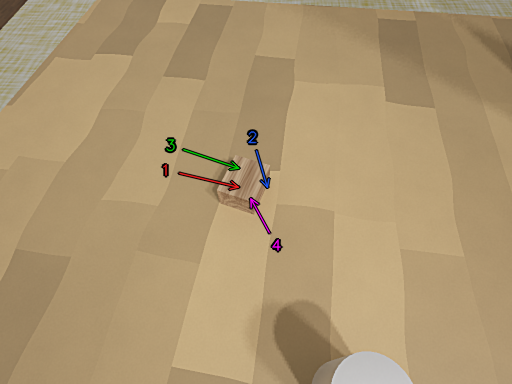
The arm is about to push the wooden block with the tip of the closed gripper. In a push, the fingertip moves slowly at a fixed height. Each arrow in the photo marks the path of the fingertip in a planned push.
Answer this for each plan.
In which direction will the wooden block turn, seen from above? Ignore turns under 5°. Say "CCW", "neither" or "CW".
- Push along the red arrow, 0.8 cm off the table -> CCW
